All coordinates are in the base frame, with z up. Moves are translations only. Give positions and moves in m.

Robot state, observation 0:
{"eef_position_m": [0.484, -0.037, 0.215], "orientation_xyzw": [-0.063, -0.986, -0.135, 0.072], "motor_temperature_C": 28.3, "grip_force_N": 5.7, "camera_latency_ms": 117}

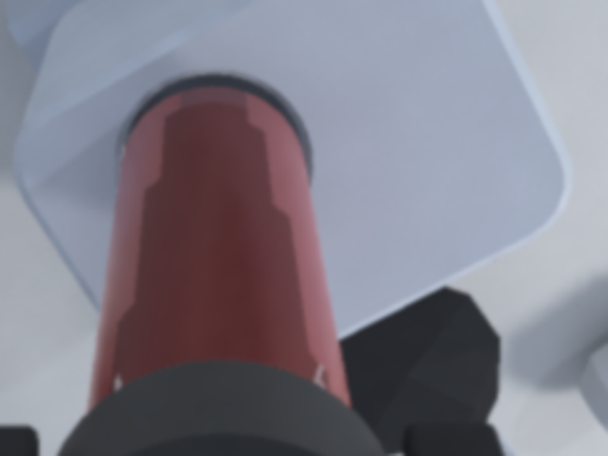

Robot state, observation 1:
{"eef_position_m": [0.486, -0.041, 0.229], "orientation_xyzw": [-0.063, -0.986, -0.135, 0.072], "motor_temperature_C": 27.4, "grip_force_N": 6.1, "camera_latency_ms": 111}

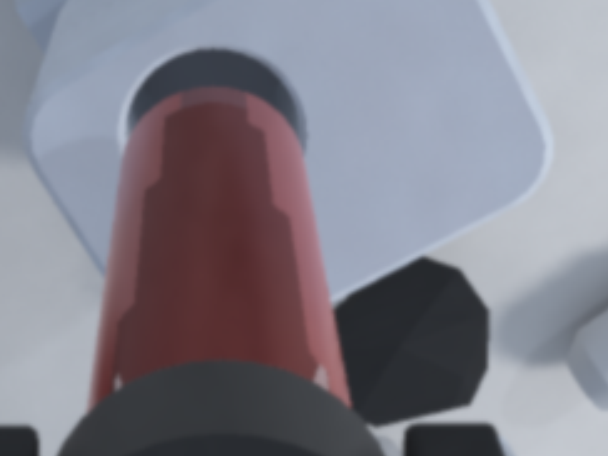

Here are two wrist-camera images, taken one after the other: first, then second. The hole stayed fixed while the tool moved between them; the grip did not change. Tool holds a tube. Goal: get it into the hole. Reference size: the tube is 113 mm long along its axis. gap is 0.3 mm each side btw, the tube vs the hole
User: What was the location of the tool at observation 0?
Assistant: [0.484, -0.037, 0.215]
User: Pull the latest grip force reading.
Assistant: 6.1 N
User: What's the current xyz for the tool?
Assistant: [0.486, -0.041, 0.229]
